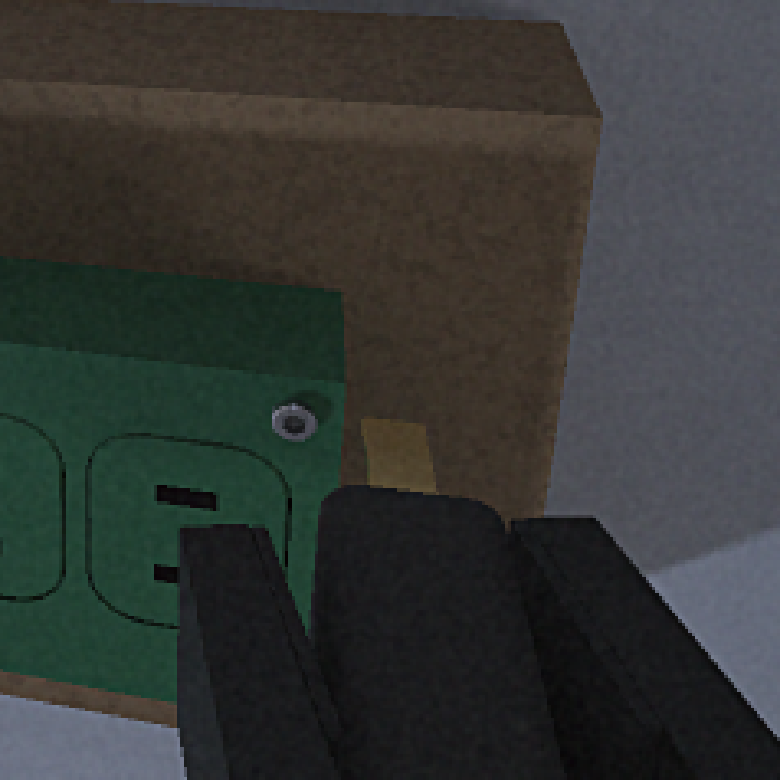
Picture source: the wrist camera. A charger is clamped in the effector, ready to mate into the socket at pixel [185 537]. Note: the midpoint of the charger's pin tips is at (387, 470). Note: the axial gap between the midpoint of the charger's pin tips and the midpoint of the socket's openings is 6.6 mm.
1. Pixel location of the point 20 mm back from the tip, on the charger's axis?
(407, 611)
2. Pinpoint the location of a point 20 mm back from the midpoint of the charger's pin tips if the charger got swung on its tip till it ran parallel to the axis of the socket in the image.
(399, 611)
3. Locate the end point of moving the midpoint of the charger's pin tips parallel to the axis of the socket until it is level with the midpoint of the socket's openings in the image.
(384, 431)
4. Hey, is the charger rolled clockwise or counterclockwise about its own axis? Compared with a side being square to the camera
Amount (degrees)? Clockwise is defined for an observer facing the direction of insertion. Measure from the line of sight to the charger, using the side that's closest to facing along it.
11° clockwise
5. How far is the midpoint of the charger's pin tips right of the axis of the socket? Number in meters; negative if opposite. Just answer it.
0.0226
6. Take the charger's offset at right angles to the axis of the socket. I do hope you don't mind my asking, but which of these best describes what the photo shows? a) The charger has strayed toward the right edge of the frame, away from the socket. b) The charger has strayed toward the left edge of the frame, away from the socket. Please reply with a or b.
a
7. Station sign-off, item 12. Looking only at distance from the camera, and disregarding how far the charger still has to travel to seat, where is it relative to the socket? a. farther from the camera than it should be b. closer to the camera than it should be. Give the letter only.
b
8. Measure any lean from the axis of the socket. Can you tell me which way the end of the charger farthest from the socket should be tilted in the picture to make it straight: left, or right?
Left
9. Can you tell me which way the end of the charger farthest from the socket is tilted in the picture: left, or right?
Right
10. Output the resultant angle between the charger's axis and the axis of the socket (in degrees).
2
